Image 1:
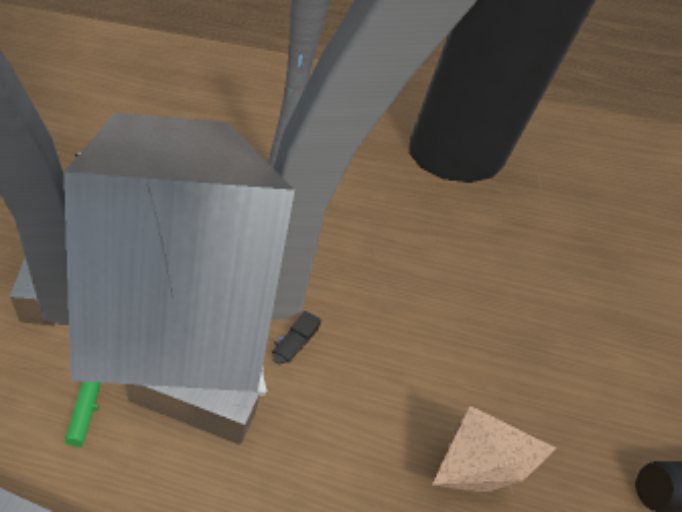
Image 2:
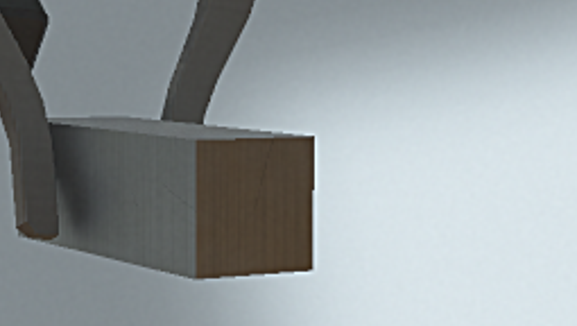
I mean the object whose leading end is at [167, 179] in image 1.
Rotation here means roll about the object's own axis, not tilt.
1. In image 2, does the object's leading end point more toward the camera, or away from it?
toward

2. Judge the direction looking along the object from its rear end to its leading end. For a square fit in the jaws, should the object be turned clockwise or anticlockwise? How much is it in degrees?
anticlockwise, 6°

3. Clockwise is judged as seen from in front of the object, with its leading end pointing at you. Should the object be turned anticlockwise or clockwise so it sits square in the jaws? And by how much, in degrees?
clockwise, 6°

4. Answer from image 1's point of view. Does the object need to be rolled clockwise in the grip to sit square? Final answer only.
no

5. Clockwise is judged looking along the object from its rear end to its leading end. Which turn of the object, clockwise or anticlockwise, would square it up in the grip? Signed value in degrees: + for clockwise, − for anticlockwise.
-6
